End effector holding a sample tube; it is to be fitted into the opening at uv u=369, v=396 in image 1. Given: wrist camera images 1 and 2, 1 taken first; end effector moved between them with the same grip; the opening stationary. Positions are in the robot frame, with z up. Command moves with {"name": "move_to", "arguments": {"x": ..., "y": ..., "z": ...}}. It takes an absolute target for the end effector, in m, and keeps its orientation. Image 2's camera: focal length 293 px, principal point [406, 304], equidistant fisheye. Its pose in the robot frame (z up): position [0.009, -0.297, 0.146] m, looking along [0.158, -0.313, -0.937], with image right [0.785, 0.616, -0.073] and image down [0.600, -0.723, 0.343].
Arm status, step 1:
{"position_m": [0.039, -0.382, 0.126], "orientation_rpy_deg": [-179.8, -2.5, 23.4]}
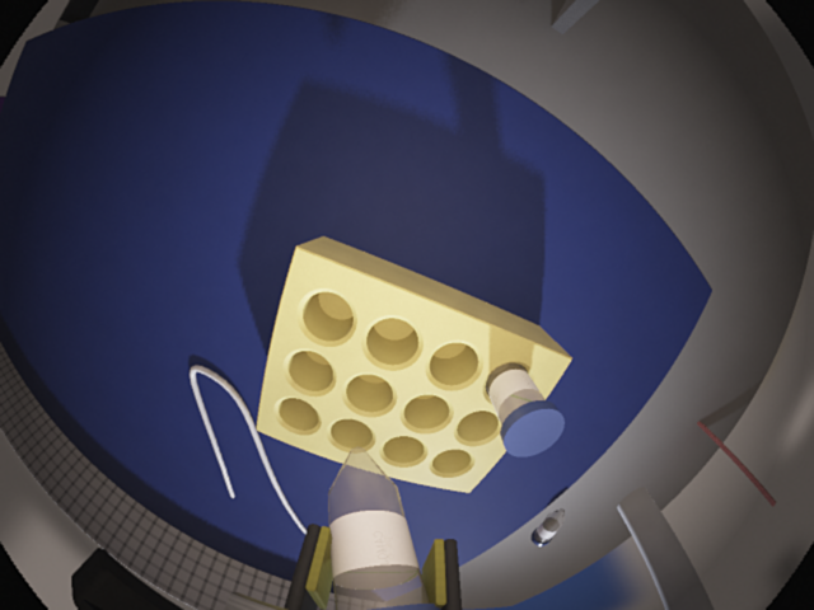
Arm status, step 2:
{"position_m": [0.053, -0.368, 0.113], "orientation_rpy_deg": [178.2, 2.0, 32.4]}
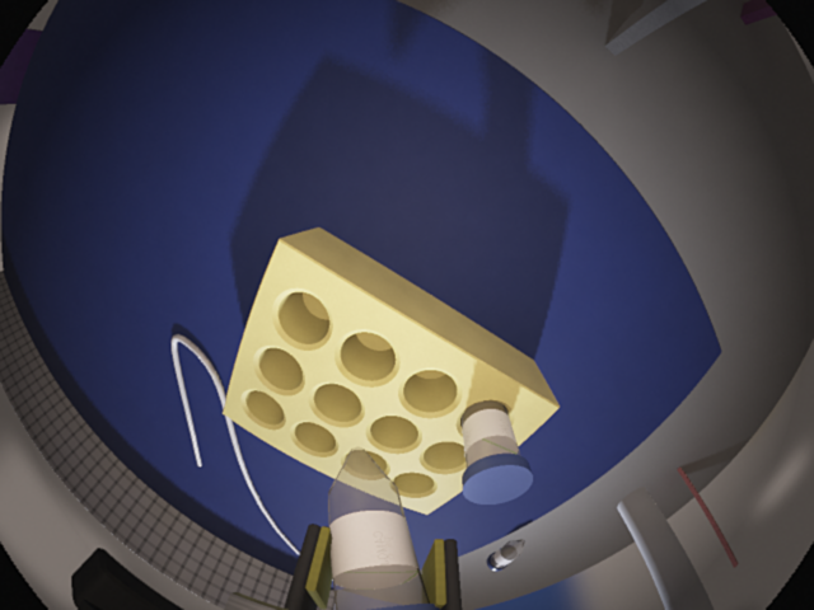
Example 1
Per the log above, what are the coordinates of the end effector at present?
[0.053, -0.368, 0.113]

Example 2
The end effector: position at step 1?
[0.039, -0.382, 0.126]

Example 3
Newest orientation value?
[178.2, 2.0, 32.4]

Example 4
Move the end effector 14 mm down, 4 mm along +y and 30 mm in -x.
{"name": "move_to", "arguments": {"x": 0.023, "y": -0.364, "z": 0.099}}
